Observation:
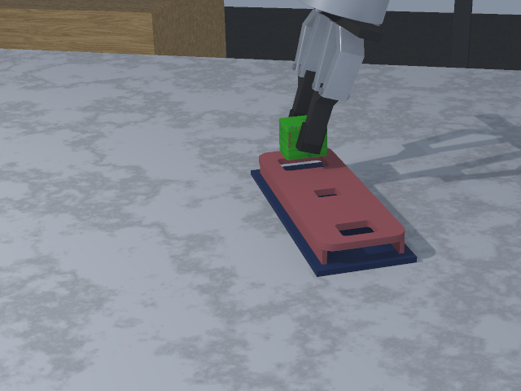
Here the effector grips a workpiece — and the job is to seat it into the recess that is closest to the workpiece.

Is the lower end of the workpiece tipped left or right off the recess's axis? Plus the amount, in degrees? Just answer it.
0.0 deg
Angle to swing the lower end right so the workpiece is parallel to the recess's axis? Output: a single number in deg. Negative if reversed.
0.0
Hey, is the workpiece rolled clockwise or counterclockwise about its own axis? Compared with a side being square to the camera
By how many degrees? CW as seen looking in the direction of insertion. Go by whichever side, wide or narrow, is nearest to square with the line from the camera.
16.5 deg counterclockwise
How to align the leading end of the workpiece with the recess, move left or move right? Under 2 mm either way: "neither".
neither
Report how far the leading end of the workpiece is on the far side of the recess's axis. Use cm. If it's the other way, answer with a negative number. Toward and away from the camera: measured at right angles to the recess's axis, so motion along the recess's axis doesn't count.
0.00
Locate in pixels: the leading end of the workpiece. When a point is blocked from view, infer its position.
(303, 152)
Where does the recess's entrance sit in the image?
(303, 162)
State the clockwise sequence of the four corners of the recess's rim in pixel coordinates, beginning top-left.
(276, 159), (320, 154), (330, 165), (285, 171)
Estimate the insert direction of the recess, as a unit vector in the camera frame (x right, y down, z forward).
[0.03, 0.92, 0.40]
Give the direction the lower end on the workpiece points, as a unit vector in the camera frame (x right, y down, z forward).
[0.03, 0.92, 0.40]
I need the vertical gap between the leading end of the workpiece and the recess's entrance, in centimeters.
0.76
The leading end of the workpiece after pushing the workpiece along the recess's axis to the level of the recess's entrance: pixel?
(303, 162)
